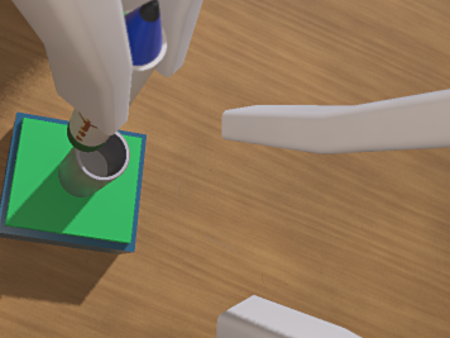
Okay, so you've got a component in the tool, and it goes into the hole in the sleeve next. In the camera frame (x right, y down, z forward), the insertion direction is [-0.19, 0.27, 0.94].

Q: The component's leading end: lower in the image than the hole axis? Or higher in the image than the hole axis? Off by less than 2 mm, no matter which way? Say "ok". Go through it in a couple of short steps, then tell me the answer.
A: Leading end at (87, 132), hole at (103, 153)
Gap along the axis ≈ 3.7 mm
Pushed straight in, it lands at (85, 135)
Its miss has a component of 17.3 px toward the top of the picture
Scale that way ≈ 2.98 px/mm
Offset = 17.3 / 2.98 = 5.8 mm
Answer: higher
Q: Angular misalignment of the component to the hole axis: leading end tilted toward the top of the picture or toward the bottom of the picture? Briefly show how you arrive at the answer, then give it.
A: Leading end at (87, 132)
50 mm back along its center line: (114, 81)
If it were straight, that would be at (123, 86)
The difference has a component of 5.3 px toward the top of the picture
At about 3.87 px/mm, that's 5.3 / 3.87 = 1.4 mm
Its rear end leans asin(1.4 / 50) = 2° that way, so its leading end points toward the bottom of the picture
Answer: down
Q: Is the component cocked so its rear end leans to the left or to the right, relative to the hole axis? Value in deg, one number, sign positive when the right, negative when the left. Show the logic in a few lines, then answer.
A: Leading end at (87, 132)
50 mm back along its center line: (114, 81)
If it were straight, that would be at (123, 86)
The difference has a component of 9.5 px to the left
At about 3.96 px/mm, that's 9.5 / 3.96 = 2.4 mm
Its rear end leans asin(2.4 / 50) = 3° that way, so its leading end points to the right
Answer: -3
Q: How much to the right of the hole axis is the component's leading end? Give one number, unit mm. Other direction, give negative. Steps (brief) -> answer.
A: Leading end at (87, 132), hole at (103, 153)
Gap along the axis ≈ 3.7 mm
Pushed straight in, it lands at (85, 135)
Its miss has a component of 18.2 px to the left
Scale that way ≈ 2.98 px/mm
Offset = 18.2 / 2.98 = 6.1 mm
Answer: -6.1
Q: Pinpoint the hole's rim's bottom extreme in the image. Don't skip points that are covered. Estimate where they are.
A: (103, 177)
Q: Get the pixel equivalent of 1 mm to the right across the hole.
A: 3.0
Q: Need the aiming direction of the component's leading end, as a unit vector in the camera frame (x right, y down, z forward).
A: [-0.15, 0.30, 0.94]
